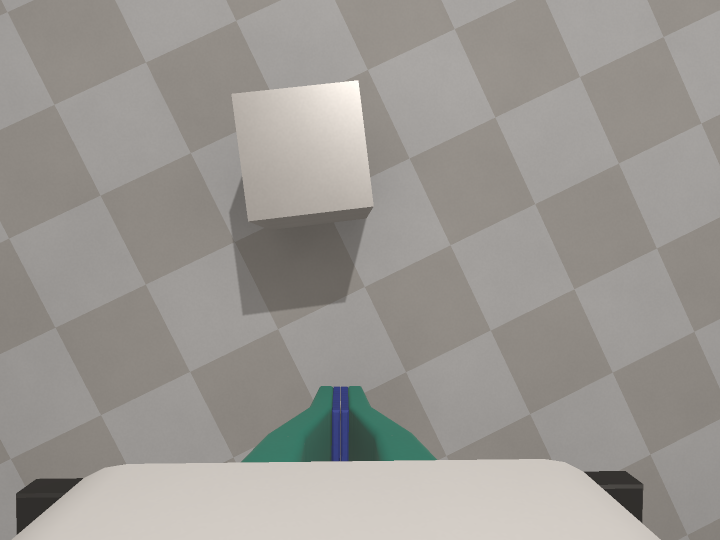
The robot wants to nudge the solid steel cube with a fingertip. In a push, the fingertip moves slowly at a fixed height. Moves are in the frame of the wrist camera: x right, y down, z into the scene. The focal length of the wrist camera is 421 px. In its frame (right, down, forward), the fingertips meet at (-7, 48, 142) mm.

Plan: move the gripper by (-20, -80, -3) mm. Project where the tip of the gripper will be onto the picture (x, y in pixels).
(280, 175)

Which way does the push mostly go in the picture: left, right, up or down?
up

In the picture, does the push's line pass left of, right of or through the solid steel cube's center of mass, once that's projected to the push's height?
Left of it

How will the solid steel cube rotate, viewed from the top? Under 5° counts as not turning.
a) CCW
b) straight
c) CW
c

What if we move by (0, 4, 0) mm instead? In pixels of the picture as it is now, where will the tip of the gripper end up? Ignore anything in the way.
(340, 425)

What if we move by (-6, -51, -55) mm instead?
(298, 257)
